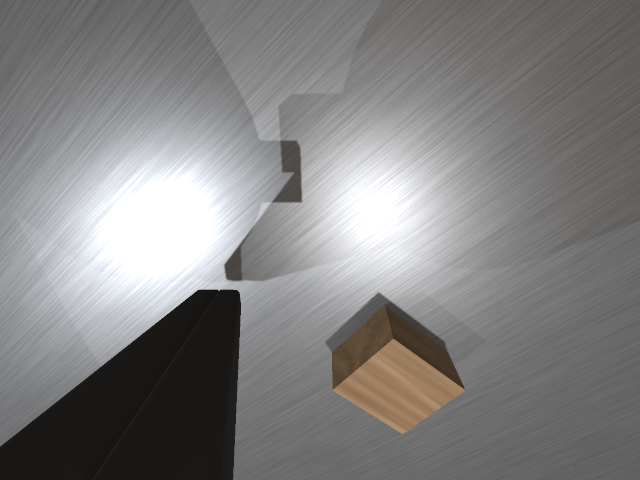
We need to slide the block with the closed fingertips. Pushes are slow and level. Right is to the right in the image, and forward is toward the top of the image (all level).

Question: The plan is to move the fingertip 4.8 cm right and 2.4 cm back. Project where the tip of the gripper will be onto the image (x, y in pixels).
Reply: (368, 358)

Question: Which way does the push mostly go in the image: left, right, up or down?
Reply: right

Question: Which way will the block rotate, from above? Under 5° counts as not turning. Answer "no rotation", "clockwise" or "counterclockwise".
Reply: no rotation
